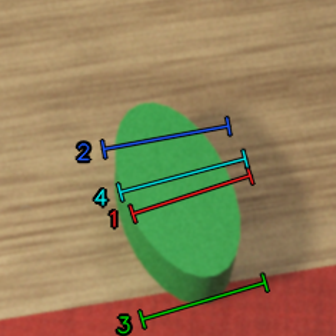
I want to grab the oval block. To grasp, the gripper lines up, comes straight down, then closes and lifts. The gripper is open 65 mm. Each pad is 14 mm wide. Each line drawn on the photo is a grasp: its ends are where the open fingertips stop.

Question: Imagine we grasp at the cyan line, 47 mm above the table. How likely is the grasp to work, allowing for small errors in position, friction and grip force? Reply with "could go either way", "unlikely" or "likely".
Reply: unlikely
